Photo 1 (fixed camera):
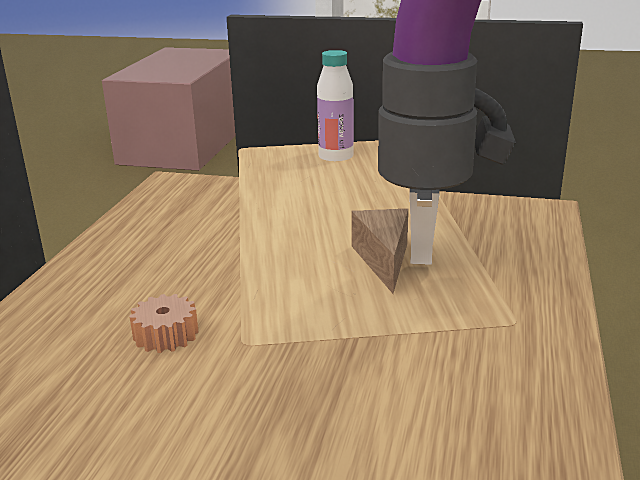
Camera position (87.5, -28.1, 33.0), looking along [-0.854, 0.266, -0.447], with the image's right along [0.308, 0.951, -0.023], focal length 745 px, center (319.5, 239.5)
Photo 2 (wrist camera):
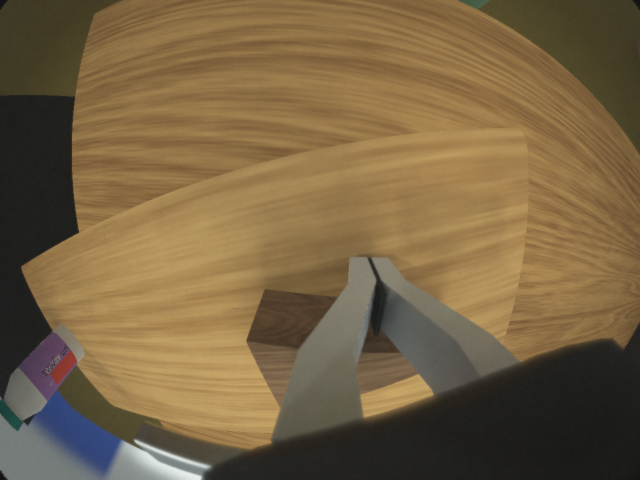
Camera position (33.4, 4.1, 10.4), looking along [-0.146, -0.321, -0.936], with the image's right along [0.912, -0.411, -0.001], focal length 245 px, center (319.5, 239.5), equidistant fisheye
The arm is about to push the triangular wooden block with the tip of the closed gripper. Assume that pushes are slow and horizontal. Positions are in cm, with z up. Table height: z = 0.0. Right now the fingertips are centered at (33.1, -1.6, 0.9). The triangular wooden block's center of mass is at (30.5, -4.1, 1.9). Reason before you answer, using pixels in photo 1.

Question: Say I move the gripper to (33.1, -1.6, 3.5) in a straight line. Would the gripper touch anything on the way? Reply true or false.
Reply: Path of the gripper's tip: (421, 259) to (422, 234)
Height above the table: 0.9 cm to 3.5 cm
Nothing is in the way.
Answer: false
